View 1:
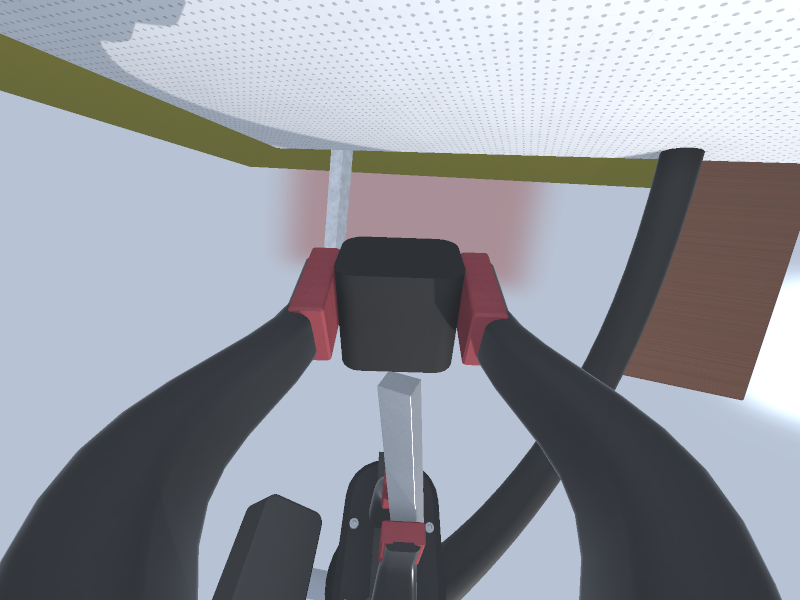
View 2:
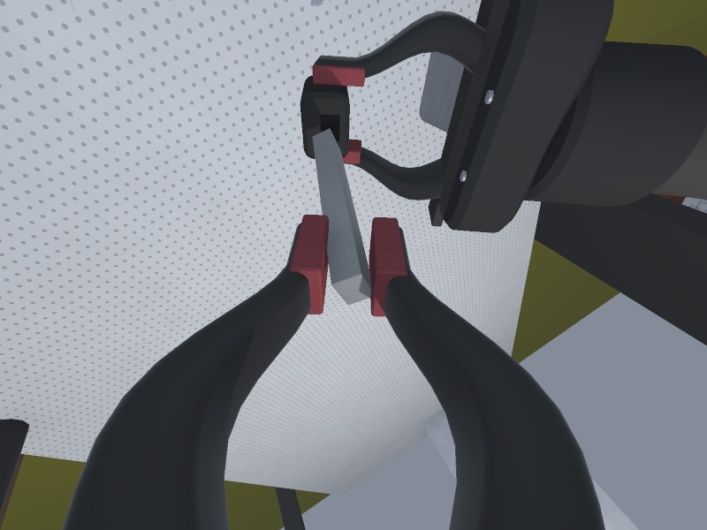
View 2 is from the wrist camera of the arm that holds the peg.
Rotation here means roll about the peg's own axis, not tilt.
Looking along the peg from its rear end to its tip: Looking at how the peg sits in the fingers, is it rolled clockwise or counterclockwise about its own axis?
Counterclockwise
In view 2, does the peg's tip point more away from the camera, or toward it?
Away
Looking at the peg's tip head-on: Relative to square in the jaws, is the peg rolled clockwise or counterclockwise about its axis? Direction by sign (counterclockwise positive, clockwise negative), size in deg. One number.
-24
